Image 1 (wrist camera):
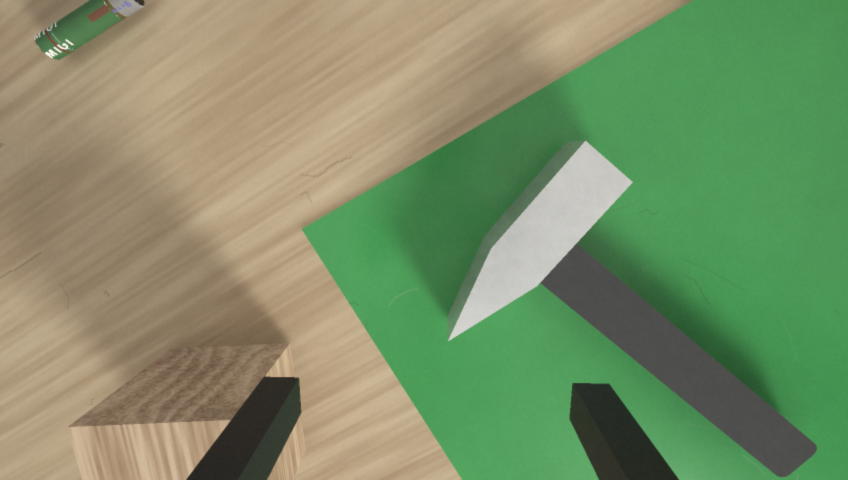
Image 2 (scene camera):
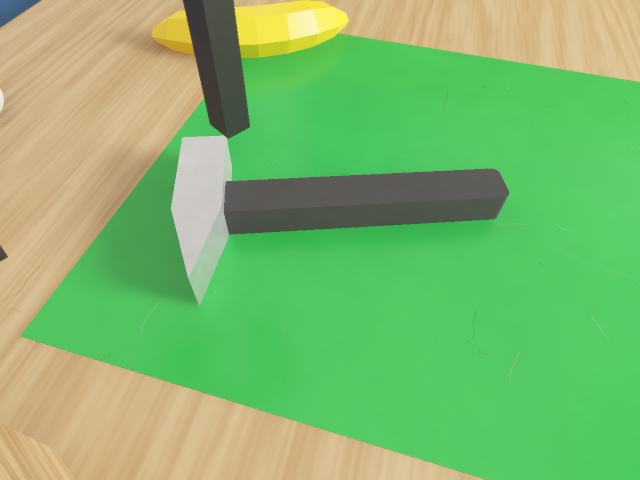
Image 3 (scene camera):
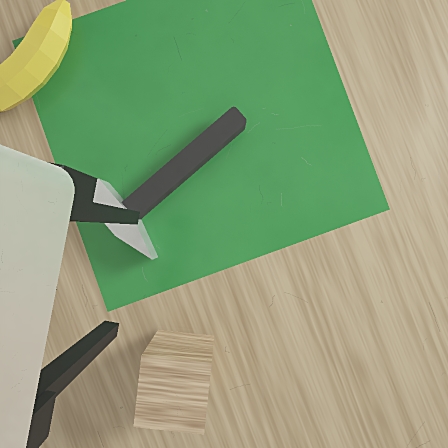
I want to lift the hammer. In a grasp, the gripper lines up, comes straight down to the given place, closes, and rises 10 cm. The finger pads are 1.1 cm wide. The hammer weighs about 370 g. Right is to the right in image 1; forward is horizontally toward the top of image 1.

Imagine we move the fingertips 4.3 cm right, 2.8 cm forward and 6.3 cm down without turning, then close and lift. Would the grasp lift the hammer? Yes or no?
Yes
